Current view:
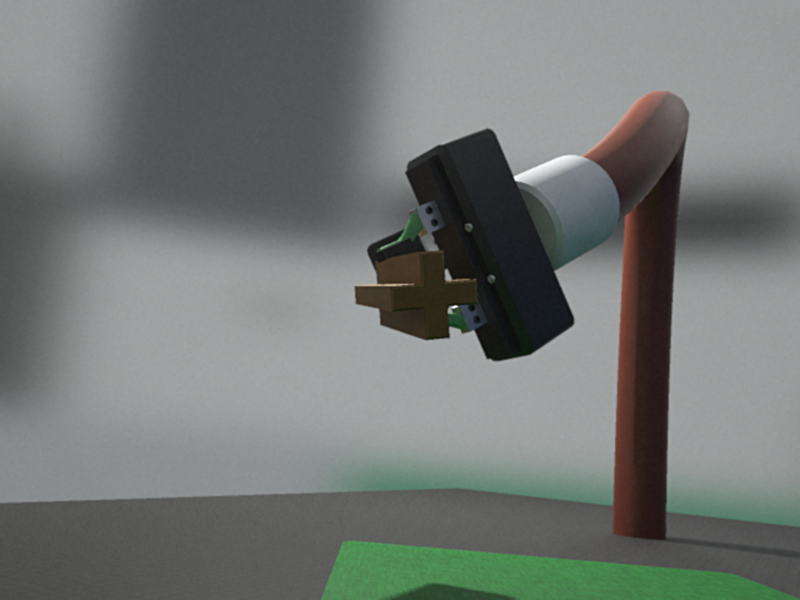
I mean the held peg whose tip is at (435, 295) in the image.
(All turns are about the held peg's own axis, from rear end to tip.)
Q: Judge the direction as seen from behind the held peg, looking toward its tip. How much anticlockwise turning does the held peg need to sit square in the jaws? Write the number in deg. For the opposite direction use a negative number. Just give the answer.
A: -19
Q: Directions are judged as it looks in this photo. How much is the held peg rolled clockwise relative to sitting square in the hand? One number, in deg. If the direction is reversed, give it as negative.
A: 19
